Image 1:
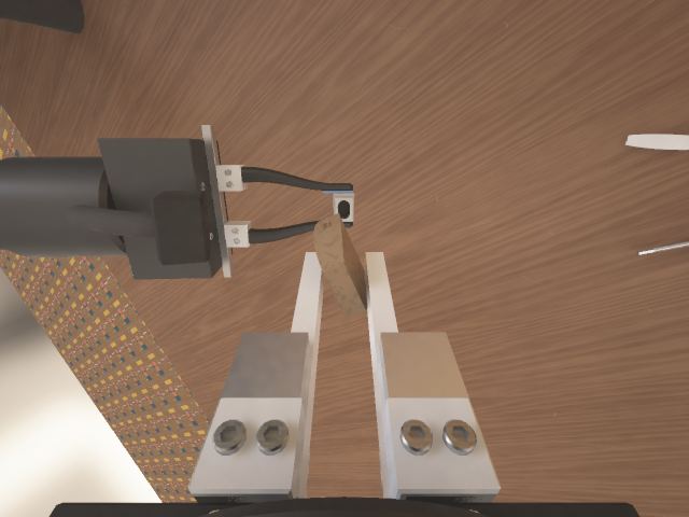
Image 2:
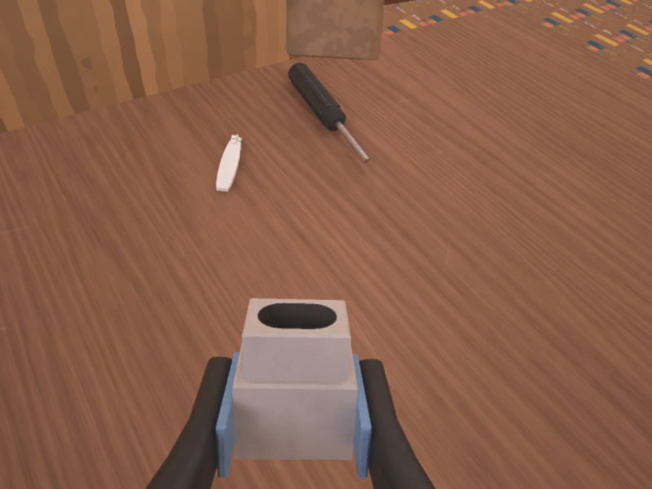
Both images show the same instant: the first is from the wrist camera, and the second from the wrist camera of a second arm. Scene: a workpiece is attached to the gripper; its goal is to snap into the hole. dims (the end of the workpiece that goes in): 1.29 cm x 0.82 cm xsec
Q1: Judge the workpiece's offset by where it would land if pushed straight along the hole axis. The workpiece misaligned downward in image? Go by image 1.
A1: Yes
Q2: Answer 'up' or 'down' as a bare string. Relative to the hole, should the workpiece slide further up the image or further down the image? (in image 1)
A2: up
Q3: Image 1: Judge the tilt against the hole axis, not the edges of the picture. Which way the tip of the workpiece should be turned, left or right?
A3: It should be turned to the right.
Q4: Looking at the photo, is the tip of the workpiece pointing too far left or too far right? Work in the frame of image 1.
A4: It's pointing too far left.
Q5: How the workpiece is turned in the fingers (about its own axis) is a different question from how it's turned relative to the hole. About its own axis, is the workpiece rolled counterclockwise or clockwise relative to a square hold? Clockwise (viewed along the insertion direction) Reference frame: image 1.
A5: counterclockwise
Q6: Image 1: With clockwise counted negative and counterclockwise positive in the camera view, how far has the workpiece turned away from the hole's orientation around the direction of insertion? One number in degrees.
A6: +23°
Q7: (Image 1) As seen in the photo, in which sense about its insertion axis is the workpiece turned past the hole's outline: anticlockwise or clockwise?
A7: anticlockwise
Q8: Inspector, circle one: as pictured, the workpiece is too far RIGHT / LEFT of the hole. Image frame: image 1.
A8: Left
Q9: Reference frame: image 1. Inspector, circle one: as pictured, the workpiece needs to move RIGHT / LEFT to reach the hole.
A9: Right
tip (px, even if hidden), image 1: (338, 229)
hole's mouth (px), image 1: (343, 209)
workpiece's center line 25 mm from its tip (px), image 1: (340, 242)
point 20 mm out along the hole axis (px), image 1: (343, 215)
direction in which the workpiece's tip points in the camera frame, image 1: [-0.04, -0.35, 0.94]
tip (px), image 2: (333, 57)
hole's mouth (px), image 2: (297, 315)
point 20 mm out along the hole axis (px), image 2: (300, 199)
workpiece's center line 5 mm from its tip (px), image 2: (335, 16)
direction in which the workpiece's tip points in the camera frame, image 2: [-0.05, 0.94, 0.33]
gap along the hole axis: 40.6 mm
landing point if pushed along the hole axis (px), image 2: (320, 324)
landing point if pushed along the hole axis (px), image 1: (339, 215)
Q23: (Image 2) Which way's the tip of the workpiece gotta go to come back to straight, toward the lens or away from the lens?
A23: Away
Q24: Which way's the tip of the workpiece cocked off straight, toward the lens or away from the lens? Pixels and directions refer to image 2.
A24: Toward
